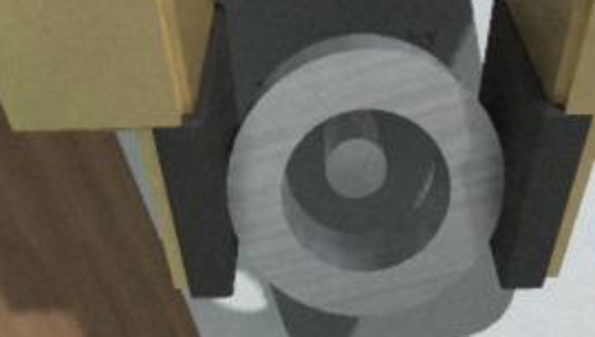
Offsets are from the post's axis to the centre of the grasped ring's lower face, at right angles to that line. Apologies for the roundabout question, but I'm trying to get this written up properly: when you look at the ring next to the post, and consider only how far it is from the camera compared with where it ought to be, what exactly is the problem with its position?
It's too close to the camera

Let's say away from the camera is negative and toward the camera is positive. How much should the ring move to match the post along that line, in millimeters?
-4.3 mm
